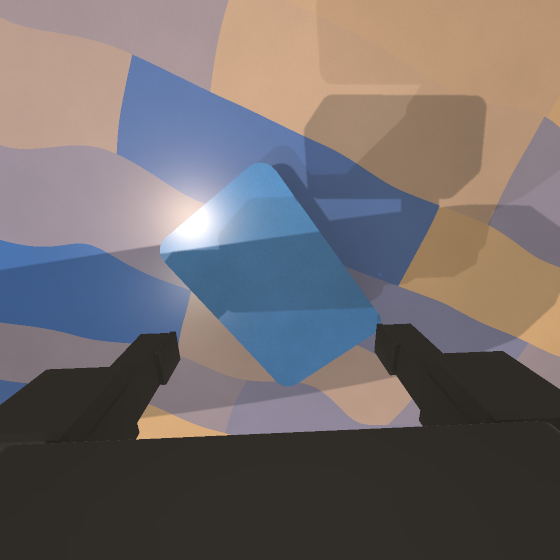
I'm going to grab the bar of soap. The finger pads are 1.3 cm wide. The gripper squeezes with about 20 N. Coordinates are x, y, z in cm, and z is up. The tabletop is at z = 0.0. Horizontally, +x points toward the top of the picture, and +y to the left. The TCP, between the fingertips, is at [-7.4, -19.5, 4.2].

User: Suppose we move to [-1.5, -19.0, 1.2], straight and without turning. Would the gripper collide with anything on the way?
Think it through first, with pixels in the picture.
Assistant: Path of the gripper's tip: [277, 341] to [263, 180]
Height above the table: 4.2 cm to 1.2 cm
After 3.7 cm, a finger hits the bar of soap at [172, 237].
Answer: Yes

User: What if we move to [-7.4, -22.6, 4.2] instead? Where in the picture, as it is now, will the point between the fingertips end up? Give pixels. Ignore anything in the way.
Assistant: [357, 340]
